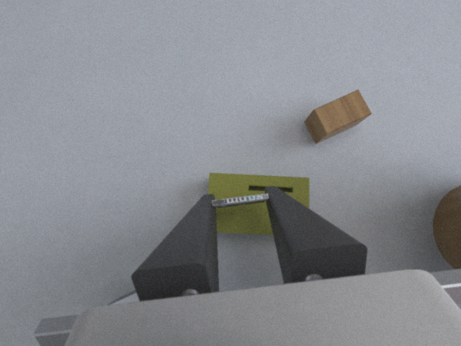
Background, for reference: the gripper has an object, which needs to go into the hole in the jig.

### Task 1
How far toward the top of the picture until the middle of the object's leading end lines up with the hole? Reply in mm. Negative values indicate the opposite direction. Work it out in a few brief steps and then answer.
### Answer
Leading end at (240, 203), hole at (270, 188)
Gap along the axis ≈ 7.9 mm
Pushed straight in, it lands at (240, 204)
Its miss has a component of 15.2 px toward the bottom of the picture
Scale that way ≈ 1.81 px/mm
Offset = 15.2 / 1.81 = 8.4 mm
=> +8.4
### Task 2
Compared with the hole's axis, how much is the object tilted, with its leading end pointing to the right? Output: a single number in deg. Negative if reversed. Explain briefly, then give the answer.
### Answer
Leading end at (240, 203)
30 mm back along its center line: (240, 199)
If it were straight, that would be at (243, 199)
The difference has a component of 3.5 px to the left
At about 2.32 px/mm, that's 3.5 / 2.32 = 1.5 mm
Its back end leans asin(1.5 / 30) = 3° that way, so its leading end points to the right
=> +3
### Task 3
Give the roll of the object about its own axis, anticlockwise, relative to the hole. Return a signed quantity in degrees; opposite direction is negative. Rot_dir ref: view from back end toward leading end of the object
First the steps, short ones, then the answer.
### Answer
Across its leading end, its midline runs from (218, 206) to (263, 200)
Matched to the hole, that would run from (218, 202) to (263, 204)
So it's rolled about 10° anticlockwise
=> +10
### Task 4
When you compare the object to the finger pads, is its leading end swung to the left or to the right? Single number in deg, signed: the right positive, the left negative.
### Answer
0
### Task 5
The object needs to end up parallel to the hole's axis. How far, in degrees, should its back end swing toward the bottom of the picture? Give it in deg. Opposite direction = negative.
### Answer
-1
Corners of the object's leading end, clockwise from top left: (217, 204), (263, 198), (263, 202), (218, 208)
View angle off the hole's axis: 10°
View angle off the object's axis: 3°
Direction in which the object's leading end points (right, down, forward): [0.04, 0.15, 0.99]
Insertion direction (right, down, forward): [-0.01, 0.16, 0.99]
